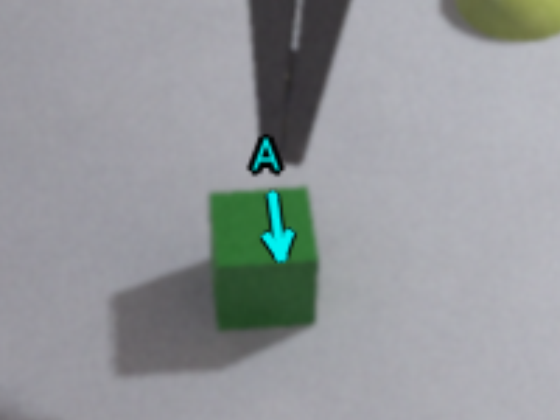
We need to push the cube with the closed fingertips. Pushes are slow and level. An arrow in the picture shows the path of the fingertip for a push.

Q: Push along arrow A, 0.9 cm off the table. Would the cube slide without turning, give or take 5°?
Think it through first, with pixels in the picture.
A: The push goes from (272, 195) to (281, 256).
In the picture, it goes mostly down.
The center of mass is at (262, 259). Projected to the push's height, it's at (262, 275).
The push's line passes right of the center of mass.
Pushing down, right of the center of mass, turns it clockwise.
Answer: No.
